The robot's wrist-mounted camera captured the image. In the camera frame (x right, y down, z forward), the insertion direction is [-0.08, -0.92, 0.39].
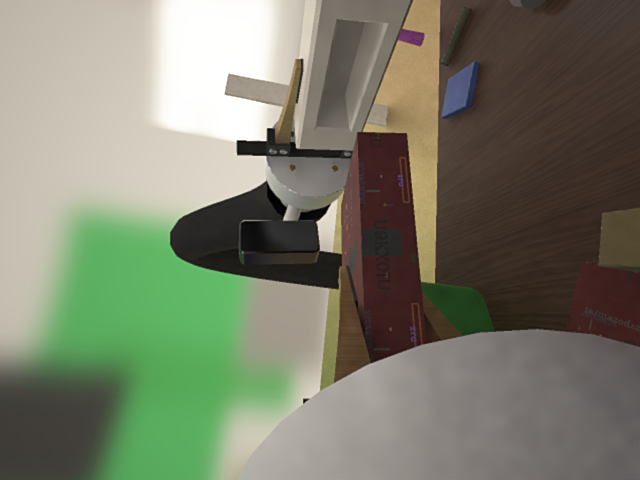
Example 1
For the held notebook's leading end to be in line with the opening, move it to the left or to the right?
Left
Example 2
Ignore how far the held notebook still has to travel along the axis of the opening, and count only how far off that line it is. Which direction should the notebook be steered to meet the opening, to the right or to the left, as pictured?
It should be steered to the left.
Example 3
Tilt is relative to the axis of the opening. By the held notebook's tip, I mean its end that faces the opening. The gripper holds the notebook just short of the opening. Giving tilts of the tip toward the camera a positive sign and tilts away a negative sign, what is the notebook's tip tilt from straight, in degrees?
+3°
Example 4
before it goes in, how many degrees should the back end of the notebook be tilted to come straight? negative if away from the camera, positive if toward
+3°
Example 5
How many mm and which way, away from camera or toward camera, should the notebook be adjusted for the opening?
2.4 mm toward the camera.
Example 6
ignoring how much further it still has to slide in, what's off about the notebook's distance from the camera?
it's too far
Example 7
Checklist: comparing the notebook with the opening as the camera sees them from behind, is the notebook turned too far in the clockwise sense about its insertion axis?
No
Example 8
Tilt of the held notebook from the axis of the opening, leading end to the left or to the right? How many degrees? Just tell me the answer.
5° right
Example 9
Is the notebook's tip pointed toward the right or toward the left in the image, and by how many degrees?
Toward the right, 5°
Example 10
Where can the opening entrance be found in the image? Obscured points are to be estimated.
(345, 85)
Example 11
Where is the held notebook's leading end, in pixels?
(367, 175)
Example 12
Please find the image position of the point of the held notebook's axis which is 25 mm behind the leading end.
(370, 227)
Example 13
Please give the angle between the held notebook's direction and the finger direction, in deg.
52
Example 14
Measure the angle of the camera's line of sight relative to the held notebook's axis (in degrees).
61
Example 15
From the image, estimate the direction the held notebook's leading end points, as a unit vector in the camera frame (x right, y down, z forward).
[0.00, -0.95, 0.33]
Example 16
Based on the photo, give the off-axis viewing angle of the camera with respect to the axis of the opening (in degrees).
44
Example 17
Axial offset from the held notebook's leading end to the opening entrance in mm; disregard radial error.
53.0 mm
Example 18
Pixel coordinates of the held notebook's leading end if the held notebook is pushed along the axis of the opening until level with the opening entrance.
(354, 87)
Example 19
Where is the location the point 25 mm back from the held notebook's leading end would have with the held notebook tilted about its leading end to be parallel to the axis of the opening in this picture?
(375, 225)
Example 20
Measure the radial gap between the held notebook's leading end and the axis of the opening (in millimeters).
4.9
